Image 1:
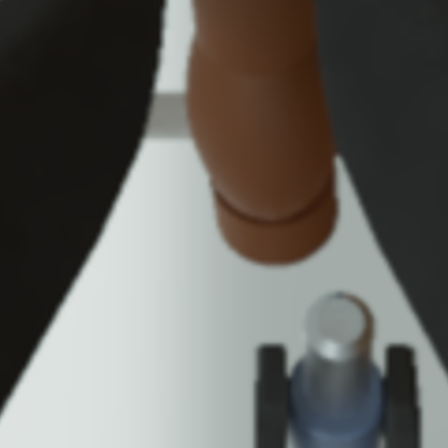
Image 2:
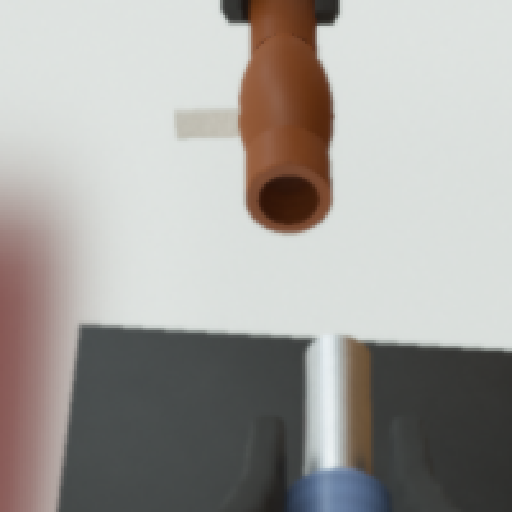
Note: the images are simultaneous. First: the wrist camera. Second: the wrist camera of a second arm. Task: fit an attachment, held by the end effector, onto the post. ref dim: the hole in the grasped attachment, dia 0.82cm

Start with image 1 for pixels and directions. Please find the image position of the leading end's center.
[277, 212]
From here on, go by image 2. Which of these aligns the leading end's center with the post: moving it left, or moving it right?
right
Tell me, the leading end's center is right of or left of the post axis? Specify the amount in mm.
left, 6.5 mm
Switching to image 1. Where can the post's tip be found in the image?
[340, 321]
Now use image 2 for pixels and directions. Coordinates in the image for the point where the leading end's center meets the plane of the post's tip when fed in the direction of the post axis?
[283, 352]
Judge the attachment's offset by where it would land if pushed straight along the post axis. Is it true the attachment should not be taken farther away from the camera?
Yes
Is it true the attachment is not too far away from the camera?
No
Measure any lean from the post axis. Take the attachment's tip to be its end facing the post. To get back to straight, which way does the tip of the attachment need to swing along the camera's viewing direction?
Away from the camera
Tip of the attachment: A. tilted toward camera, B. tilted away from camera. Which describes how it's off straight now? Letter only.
A
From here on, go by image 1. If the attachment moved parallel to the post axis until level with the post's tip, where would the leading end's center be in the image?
[279, 315]
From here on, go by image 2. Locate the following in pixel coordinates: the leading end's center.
[288, 200]
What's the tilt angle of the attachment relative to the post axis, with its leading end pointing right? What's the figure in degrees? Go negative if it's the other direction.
+2.4
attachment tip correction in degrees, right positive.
-2.4
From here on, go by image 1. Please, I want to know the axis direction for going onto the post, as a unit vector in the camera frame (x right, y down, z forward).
[0.03, 0.55, 0.84]
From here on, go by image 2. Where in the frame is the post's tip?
[337, 348]
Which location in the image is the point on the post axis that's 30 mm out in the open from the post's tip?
[337, 181]
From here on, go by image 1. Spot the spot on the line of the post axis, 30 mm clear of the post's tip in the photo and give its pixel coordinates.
[346, 205]
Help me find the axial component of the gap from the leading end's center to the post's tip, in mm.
27.0 mm
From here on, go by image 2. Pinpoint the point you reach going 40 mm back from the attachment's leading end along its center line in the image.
[283, 38]
